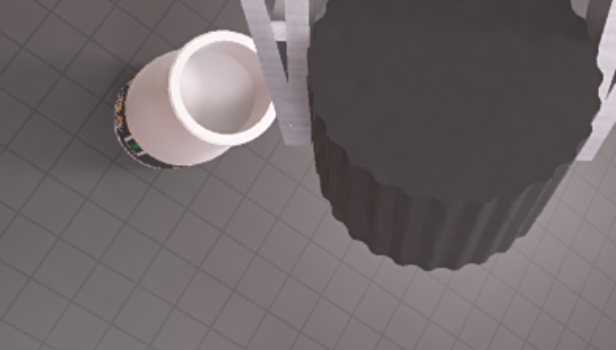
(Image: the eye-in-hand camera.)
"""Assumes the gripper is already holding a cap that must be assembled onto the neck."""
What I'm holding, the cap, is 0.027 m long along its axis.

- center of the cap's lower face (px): (433, 155)
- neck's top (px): (227, 87)
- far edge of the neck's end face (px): (277, 73)
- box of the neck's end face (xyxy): [171, 32, 280, 142]
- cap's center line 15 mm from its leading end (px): (444, 108)
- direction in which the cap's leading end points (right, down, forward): [-0.02, 0.45, 0.89]
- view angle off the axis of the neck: 17 degrees
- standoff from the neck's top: 98.0 mm
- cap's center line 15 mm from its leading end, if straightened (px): (489, 149)
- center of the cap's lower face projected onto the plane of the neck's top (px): (248, 174)

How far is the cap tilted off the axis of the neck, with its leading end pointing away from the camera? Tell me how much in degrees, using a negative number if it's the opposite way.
16

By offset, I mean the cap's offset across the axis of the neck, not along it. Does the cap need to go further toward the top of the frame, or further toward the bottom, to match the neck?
Further toward the top

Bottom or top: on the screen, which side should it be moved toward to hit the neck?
top

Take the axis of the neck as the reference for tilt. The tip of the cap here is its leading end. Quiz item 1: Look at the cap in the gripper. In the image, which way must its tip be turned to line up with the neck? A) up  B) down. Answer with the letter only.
A

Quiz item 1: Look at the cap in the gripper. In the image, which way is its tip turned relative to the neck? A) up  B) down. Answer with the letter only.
B
